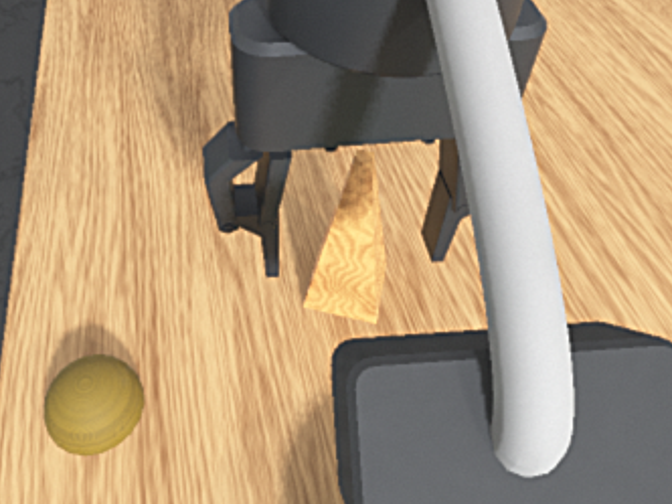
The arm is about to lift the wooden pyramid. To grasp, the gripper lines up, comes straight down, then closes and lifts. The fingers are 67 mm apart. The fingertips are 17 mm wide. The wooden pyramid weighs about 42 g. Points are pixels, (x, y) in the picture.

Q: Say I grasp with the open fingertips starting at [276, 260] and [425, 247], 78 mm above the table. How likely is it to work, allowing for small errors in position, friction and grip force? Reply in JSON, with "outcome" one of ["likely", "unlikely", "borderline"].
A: {"outcome": "unlikely"}
